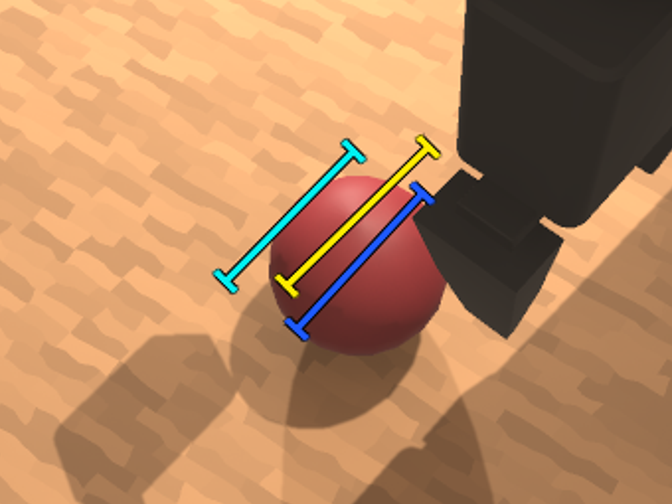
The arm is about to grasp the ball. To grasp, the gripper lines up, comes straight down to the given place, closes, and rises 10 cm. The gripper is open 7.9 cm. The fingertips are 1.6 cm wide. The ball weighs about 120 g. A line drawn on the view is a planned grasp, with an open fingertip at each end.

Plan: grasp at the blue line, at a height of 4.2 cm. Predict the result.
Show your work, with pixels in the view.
Open fingertips: (296, 329) and (422, 193)
Way in: clear.
The fingers overlap it by 3.1 cm from their tips.
Width at the pads: 7.0 cm
Once gripped, the pads press on it about 10° from head-on.
Weight: about 120 g
Center of mass: (359, 266), 0.2 cm horizontally from the middle of where it's gripped
The pads can hold that.
Answer: It's held firmly, and lifts cleanly.
